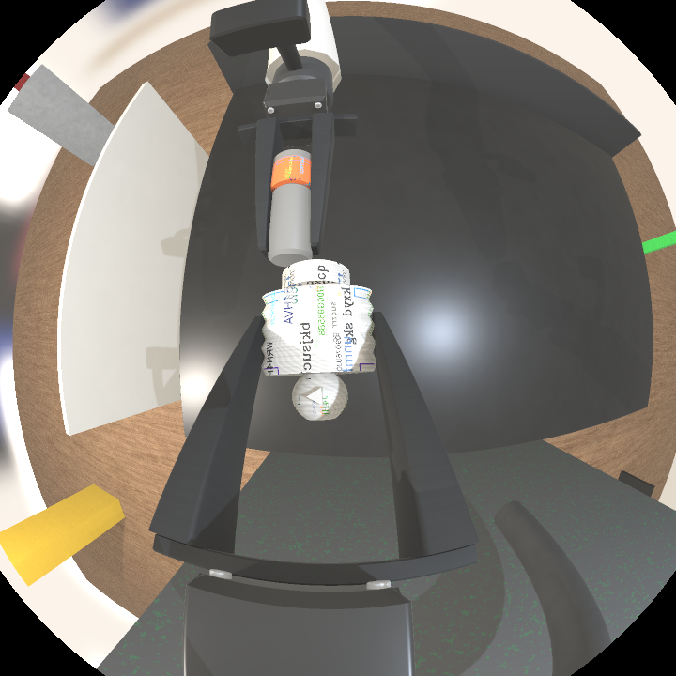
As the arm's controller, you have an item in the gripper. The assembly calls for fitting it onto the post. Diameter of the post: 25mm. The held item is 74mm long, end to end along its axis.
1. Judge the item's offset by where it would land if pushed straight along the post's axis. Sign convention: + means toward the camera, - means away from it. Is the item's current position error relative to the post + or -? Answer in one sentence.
The error is +.
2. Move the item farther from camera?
Yes
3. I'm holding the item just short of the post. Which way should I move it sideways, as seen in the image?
Left.
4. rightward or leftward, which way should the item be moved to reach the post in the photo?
leftward
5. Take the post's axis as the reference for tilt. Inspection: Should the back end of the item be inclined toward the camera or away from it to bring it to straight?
The back end should be inclined 7° away from the camera.
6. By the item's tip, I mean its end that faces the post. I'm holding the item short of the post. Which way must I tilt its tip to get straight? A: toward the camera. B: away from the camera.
A
